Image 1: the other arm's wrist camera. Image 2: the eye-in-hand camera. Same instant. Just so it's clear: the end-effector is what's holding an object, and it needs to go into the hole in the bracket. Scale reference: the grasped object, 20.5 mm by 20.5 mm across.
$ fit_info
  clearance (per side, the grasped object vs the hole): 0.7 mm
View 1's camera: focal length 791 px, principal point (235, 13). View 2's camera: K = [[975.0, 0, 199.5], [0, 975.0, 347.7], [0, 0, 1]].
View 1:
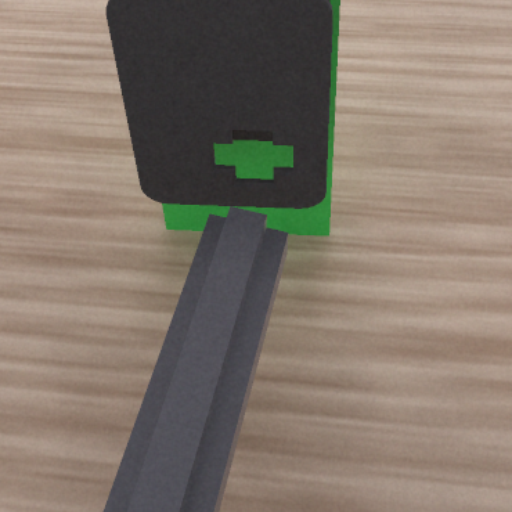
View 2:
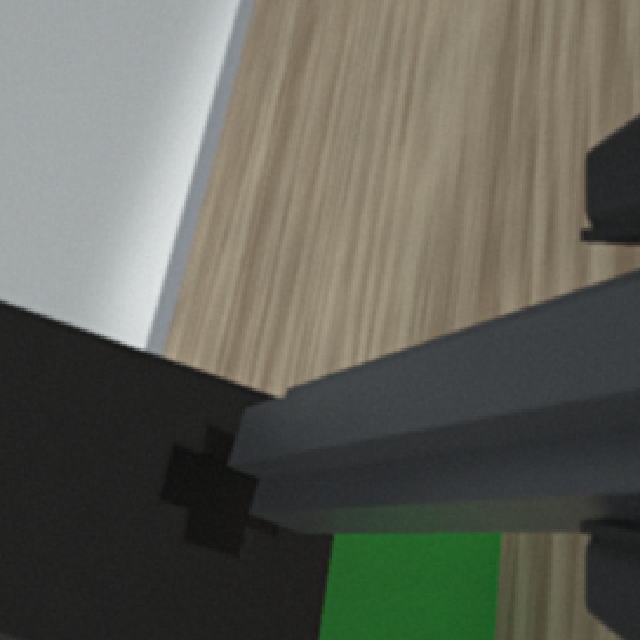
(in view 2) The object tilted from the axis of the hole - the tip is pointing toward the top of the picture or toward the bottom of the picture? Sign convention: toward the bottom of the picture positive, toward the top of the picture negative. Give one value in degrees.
-12
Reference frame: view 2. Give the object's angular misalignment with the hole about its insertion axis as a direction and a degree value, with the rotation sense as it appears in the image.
clockwise 2 deg
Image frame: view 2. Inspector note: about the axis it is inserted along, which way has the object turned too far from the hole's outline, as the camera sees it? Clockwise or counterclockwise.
clockwise
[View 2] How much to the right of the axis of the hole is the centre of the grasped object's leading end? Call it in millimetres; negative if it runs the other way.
3.1
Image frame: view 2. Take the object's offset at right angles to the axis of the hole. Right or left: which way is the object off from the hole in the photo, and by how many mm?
Right, 3.1 mm
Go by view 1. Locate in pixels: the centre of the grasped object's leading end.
(248, 233)
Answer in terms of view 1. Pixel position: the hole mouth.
(253, 159)
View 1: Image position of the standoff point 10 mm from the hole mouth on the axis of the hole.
(250, 189)
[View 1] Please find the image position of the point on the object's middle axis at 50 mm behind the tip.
(186, 434)
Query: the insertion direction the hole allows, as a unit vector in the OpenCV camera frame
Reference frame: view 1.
[0.08, -0.64, 0.76]
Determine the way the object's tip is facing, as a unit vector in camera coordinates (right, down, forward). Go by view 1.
[0.27, -0.66, 0.70]
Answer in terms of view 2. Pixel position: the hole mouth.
(226, 488)
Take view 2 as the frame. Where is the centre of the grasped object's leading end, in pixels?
(295, 460)
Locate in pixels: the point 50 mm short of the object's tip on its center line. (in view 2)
(488, 427)
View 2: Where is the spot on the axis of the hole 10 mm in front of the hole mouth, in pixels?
(248, 473)
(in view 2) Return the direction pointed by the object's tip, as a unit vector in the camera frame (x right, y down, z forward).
[-0.33, 0.18, 0.93]
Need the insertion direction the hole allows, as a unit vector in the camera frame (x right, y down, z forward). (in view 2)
[-0.34, 0.37, 0.87]
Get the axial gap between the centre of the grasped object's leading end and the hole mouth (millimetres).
21.3 mm
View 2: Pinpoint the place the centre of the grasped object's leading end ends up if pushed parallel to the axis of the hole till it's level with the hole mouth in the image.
(243, 493)
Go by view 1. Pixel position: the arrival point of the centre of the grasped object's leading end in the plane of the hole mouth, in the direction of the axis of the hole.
(253, 167)
